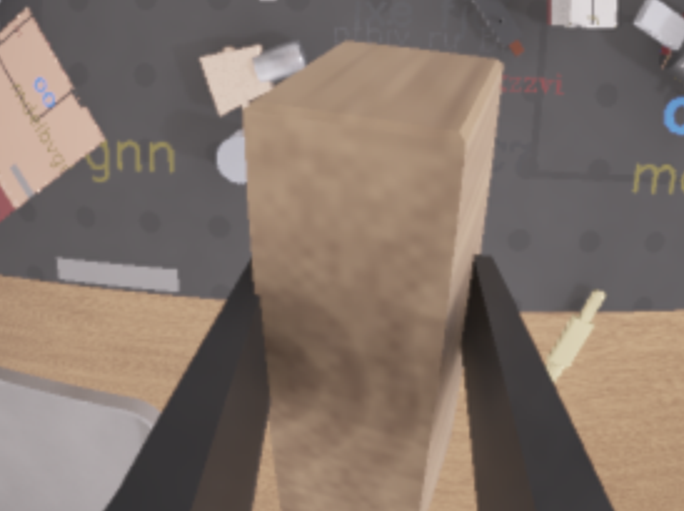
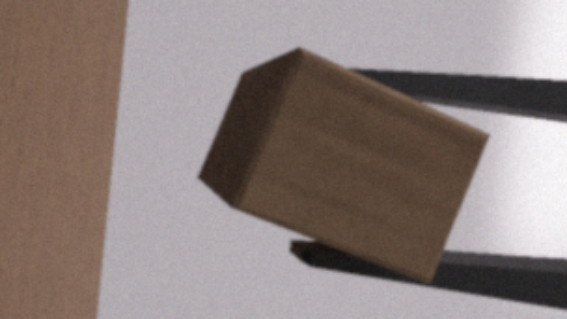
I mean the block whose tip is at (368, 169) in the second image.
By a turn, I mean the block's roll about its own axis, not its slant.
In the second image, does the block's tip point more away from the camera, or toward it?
Toward
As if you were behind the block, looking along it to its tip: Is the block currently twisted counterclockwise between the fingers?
Yes
